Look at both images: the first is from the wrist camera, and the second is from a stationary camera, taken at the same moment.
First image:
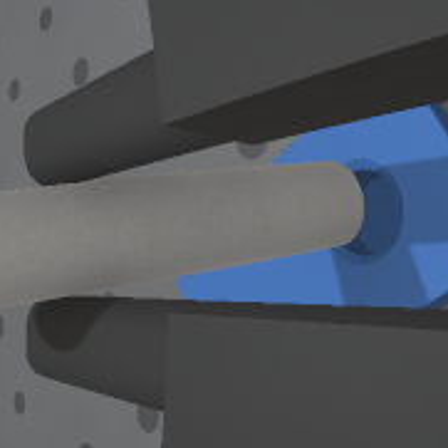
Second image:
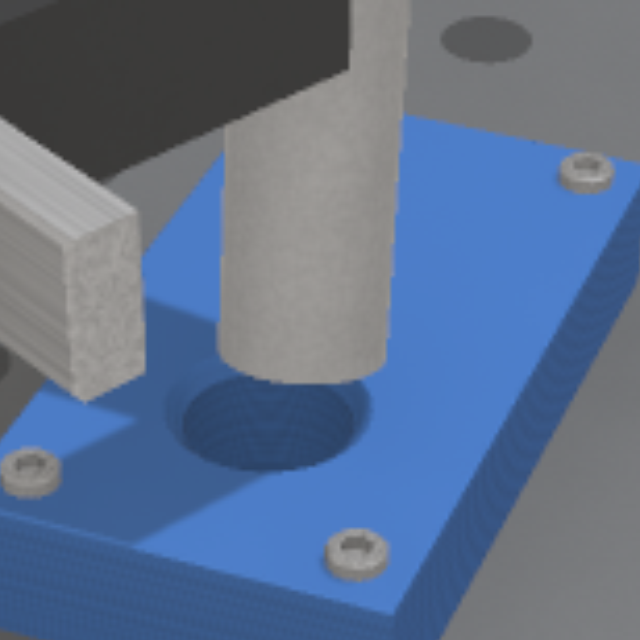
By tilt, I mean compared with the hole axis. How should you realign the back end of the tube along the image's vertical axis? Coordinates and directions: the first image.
Tilt it up
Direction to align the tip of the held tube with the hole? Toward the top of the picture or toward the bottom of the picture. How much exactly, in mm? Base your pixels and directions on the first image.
0.5 mm down
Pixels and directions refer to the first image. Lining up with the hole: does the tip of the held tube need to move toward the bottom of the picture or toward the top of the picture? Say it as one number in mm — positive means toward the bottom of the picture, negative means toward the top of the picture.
0.5
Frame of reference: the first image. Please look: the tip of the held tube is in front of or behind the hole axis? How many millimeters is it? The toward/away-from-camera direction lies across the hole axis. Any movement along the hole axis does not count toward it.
3.4 mm behind
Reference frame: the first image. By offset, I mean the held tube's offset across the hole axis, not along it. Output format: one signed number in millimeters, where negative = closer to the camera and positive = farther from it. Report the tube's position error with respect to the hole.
3.4
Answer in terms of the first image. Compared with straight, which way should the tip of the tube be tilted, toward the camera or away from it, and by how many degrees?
Away from the camera, 9°
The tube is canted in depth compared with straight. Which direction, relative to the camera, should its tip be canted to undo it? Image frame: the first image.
Away from the camera
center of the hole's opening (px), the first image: (360, 211)
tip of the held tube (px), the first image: (333, 203)
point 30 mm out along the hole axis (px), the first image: (274, 196)
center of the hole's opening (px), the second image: (268, 408)
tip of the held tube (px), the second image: (302, 352)
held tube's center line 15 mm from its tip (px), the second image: (310, 197)
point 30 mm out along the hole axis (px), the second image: (265, 128)
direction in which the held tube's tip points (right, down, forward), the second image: [-0.05, 0.82, 0.56]
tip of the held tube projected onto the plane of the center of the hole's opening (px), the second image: (302, 401)
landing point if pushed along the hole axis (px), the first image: (346, 206)
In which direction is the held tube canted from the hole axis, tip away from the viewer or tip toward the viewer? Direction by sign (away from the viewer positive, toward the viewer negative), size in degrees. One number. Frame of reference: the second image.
-14
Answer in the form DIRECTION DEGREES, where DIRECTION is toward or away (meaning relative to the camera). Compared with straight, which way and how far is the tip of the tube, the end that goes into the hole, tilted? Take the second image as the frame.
toward 14
